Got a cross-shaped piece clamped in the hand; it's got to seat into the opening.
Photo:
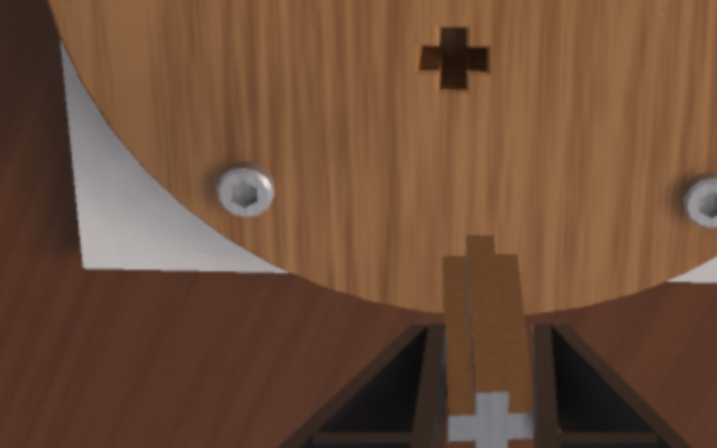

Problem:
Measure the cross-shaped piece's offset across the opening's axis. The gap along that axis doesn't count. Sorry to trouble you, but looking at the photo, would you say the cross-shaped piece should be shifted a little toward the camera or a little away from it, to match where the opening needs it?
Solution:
toward
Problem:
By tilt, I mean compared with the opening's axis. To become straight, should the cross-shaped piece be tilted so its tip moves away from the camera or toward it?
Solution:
It should be tilted so its tip moves away from the camera.
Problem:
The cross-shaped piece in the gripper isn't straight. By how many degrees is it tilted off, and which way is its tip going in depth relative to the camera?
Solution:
2°, tip toward the camera
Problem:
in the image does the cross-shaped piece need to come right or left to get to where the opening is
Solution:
left
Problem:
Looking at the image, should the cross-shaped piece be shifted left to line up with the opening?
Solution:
Yes
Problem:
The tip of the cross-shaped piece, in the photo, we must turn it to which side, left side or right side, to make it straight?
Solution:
right
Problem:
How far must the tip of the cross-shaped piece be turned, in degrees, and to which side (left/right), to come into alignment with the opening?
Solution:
4 degrees, right
